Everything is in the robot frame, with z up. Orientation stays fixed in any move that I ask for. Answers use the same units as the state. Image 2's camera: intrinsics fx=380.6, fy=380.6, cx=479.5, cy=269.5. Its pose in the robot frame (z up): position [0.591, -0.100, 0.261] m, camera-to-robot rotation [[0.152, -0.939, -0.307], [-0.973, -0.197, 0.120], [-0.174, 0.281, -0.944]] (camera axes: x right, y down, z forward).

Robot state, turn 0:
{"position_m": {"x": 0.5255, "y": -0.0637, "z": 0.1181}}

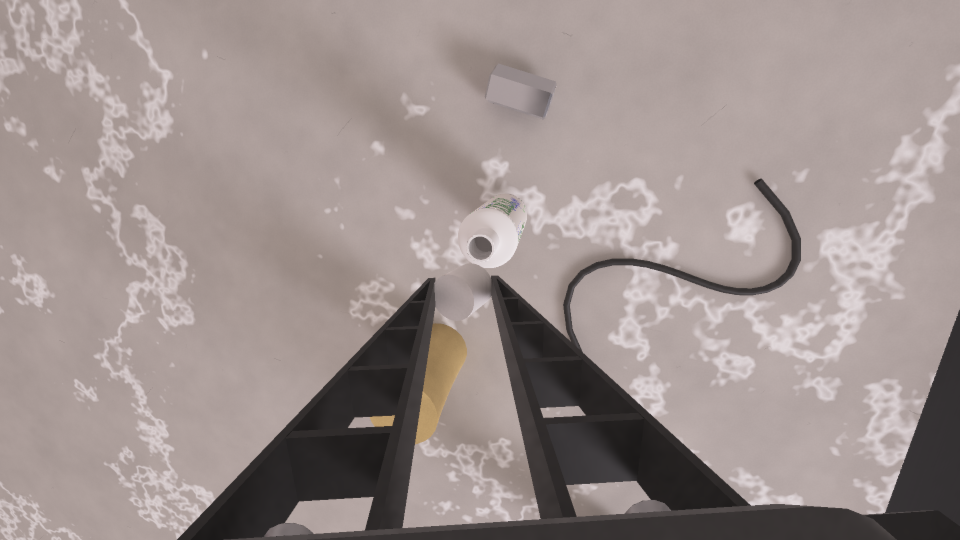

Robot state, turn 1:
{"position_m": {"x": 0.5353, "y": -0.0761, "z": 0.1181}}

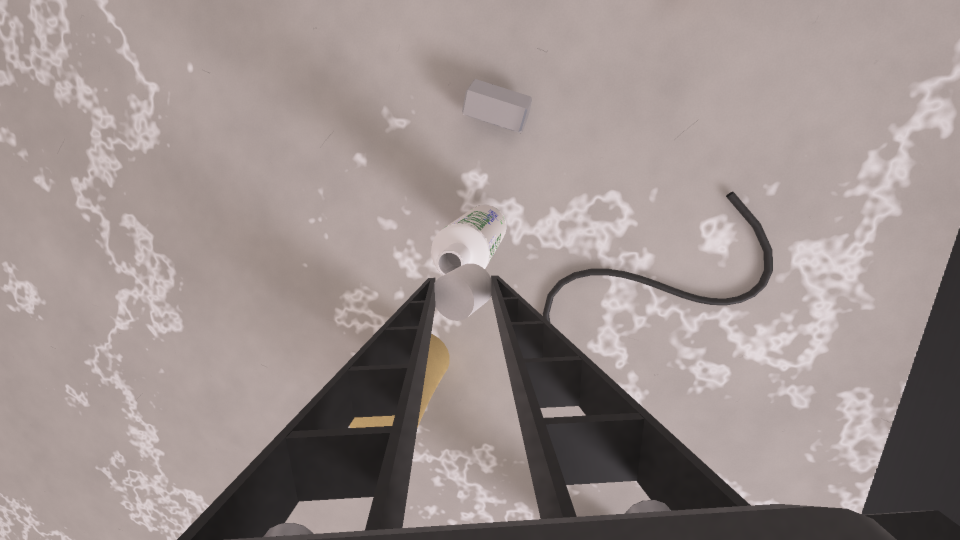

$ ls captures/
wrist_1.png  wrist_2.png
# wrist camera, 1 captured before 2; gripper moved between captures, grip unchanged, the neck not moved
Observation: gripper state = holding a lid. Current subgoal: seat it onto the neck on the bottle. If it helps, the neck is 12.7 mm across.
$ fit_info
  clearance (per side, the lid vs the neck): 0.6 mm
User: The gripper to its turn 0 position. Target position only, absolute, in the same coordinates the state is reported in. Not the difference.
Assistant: {"x": 0.5255, "y": -0.0637, "z": 0.1181}
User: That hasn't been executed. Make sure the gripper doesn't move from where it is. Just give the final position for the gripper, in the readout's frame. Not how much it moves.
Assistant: {"x": 0.5353, "y": -0.0761, "z": 0.1181}
